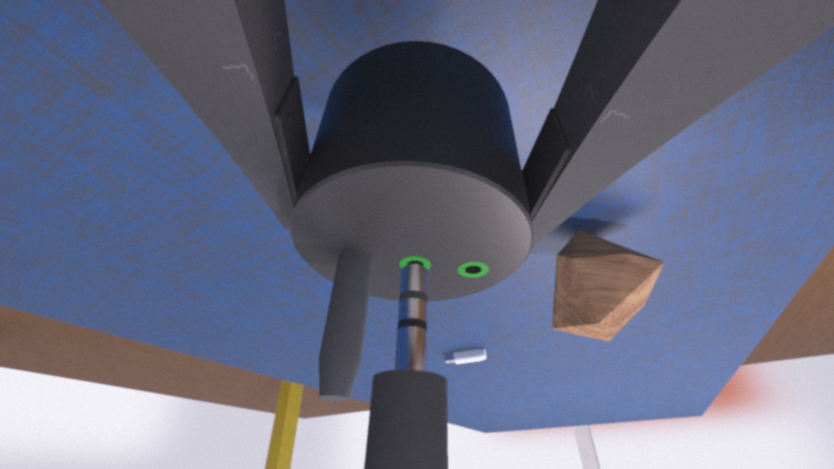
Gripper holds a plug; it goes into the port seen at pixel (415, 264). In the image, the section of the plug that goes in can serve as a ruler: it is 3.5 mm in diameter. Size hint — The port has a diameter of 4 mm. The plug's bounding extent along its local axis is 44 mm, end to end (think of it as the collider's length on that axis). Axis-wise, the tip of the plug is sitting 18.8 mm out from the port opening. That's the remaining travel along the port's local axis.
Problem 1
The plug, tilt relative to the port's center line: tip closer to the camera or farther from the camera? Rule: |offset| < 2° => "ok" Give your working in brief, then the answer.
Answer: If it were straight, the plug would be seen about 60° from end-on
It's seen about 60° from end-on
Its back end leans 60 - 60 = 0°
=> ok
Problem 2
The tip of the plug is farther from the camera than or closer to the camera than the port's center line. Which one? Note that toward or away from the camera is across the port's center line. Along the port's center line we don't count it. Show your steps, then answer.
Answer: Tip at (414, 267), port at (415, 264)
Gap along the axis ≈ 18.8 mm
Pushed straight in, it lands at (419, 167)
Its miss has a component of 94.3 px closer to the camera
Scale that way ≈ 3.07 px/mm
Offset = 94.3 / 3.07 = 30.7 mm
=> closer
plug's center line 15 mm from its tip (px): (409, 389)
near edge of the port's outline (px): (415, 260)
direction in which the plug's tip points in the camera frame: [0.03, -0.81, 0.58]
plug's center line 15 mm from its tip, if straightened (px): (409, 389)
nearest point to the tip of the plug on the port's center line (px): (411, 344)
